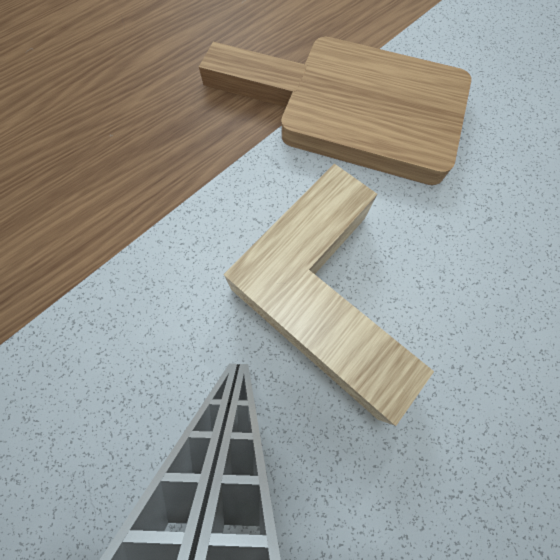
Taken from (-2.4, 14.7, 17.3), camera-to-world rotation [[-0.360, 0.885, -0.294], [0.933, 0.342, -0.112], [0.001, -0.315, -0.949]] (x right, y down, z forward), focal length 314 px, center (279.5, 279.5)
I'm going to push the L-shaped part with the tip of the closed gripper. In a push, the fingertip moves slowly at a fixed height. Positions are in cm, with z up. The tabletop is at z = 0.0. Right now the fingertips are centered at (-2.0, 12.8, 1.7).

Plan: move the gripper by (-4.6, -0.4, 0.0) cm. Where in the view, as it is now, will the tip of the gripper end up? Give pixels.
(267, 286)

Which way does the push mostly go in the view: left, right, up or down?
up

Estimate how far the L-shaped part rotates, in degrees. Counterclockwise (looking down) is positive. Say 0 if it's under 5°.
-16

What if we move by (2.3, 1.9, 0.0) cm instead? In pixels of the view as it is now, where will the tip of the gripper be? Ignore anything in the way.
(257, 441)
